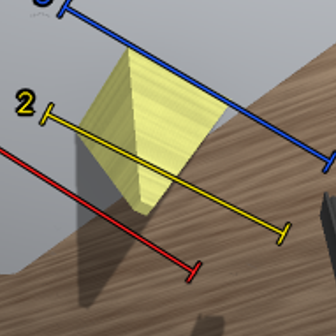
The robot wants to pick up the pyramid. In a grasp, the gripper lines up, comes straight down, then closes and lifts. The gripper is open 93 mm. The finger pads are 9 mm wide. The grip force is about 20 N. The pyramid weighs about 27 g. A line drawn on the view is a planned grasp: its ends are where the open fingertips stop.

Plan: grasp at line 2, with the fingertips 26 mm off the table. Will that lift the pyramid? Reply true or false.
true
